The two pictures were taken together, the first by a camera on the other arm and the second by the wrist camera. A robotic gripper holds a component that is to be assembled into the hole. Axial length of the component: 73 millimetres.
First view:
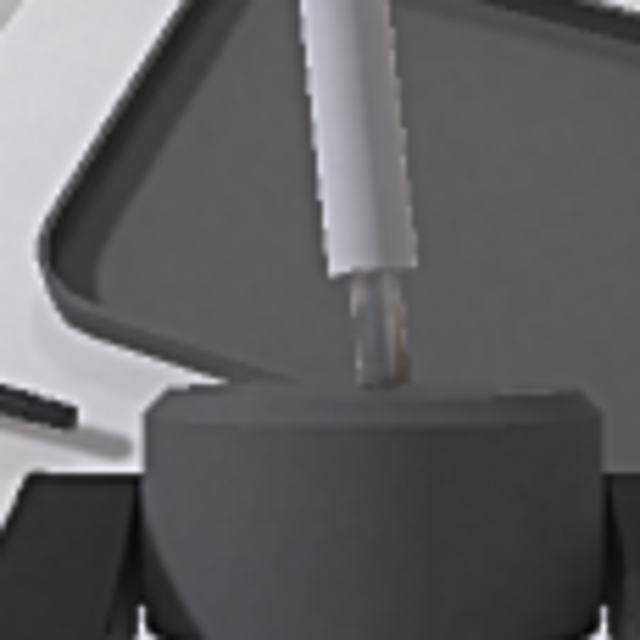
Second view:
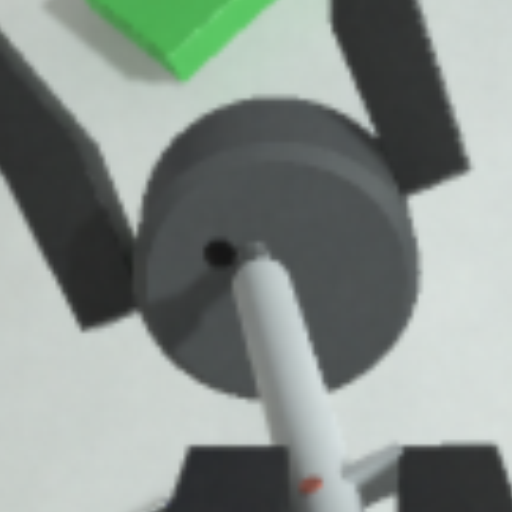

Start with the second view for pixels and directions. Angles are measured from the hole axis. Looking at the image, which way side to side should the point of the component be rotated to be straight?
Right
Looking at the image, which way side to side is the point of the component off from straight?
Left
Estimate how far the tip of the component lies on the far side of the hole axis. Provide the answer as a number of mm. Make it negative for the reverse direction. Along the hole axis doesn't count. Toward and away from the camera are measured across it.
0
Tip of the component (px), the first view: [385, 386]
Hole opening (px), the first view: [435, 392]
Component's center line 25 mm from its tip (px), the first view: [348, 36]
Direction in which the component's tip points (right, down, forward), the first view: [0.11, 0.99, -0.02]
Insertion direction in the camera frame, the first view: [0.00, 1.00, 0.03]
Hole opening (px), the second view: [219, 253]
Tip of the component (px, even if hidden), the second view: [252, 253]
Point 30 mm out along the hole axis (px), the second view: [214, 384]
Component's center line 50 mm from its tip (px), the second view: [322, 496]
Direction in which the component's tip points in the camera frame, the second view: [-0.17, -0.48, 0.86]
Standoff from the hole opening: 0 mm
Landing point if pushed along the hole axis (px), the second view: [252, 252]
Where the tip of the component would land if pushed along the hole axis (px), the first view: [385, 391]
